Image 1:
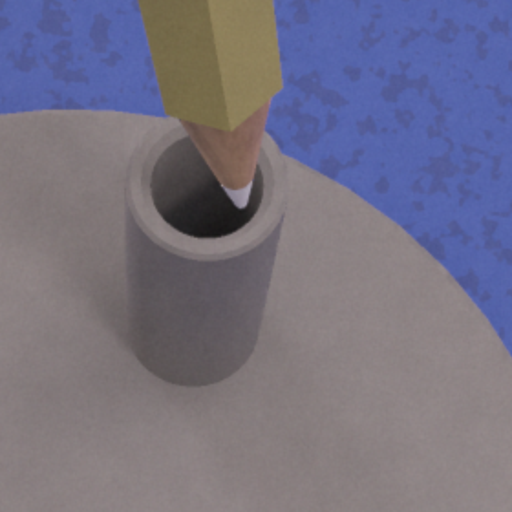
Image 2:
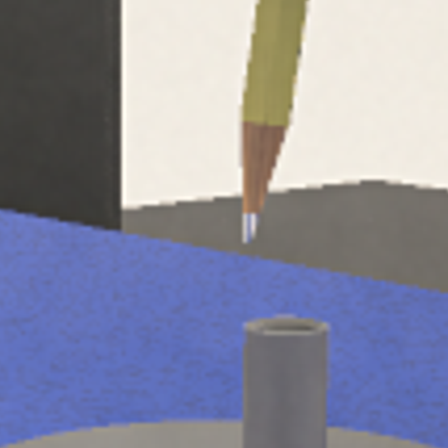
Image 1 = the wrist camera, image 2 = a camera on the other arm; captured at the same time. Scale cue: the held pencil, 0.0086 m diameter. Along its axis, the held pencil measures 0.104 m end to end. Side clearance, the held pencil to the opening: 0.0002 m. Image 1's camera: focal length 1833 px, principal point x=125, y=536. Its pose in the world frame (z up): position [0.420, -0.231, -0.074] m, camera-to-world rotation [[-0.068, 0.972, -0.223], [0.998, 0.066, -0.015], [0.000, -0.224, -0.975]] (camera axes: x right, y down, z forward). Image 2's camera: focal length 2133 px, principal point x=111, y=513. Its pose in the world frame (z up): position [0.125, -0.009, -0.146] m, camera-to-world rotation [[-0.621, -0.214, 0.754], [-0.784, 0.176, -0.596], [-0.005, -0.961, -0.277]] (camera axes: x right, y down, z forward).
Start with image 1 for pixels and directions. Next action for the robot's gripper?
Swing the held pencil's top 8.4 degrees right, pivoting on its leading end. Move the held pencil 3 mm left and 7 mm to the far side. Then push it straight in.
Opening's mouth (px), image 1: x=207, y=181
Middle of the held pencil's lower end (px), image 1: x=241, y=202
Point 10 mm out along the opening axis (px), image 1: x=213, y=125
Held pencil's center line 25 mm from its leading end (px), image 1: x=206, y=11
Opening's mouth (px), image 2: x=286, y=324
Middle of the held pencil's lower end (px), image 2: x=246, y=243
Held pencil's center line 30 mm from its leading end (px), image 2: x=276, y=43
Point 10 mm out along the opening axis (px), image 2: x=287, y=259
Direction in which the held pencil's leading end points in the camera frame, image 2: [-0.13, 0.97, 0.22]
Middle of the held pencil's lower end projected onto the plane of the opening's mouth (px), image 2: x=245, y=319
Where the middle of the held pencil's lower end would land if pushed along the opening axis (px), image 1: x=231, y=263
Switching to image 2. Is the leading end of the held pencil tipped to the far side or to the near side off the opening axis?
Near side
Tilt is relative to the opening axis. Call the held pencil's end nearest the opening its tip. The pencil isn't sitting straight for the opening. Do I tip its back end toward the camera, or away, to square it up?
Toward
